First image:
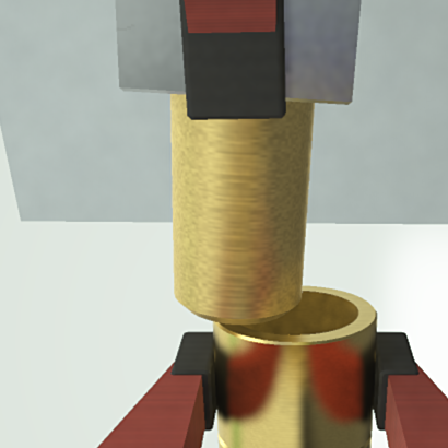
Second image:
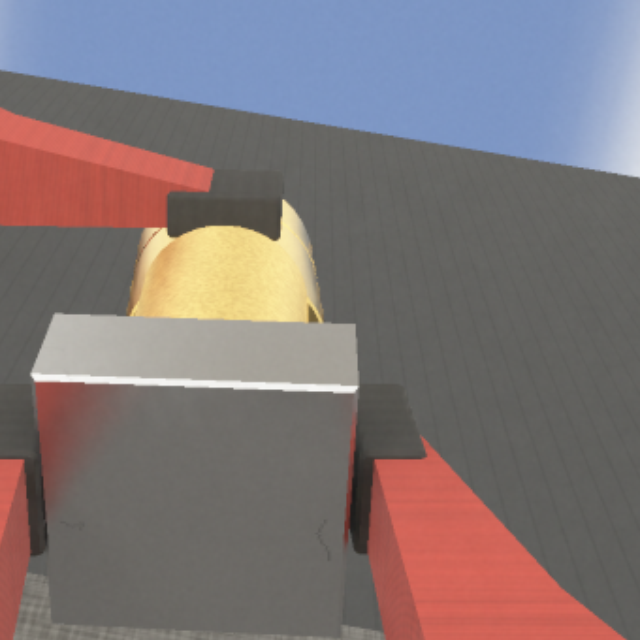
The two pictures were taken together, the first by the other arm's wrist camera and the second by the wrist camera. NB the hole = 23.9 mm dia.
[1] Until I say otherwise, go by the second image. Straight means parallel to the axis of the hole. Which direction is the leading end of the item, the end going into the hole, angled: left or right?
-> right

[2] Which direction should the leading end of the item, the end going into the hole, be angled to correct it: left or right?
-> left

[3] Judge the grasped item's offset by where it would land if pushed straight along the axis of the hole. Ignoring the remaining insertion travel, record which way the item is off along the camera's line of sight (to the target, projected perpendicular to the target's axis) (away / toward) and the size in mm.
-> Toward, 11 mm

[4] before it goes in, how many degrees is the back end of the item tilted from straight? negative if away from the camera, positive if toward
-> -3.3°

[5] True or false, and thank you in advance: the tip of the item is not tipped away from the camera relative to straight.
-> True
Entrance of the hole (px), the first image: (295, 310)
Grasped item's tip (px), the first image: (237, 302)
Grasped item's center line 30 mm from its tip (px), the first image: (242, 138)
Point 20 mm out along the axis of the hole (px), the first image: (295, 204)
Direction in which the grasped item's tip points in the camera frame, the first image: [-0.06, 0.89, 0.44]
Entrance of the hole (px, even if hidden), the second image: (224, 357)
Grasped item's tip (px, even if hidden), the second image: (225, 296)
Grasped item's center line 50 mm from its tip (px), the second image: (196, 499)
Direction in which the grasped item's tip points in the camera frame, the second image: [0.06, -0.51, 0.86]
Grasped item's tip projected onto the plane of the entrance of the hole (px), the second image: (225, 291)
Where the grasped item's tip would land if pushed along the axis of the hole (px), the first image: (238, 310)

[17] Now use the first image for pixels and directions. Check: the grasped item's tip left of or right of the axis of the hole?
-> Left

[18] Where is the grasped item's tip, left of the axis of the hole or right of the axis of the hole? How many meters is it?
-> Left, 0.011 m
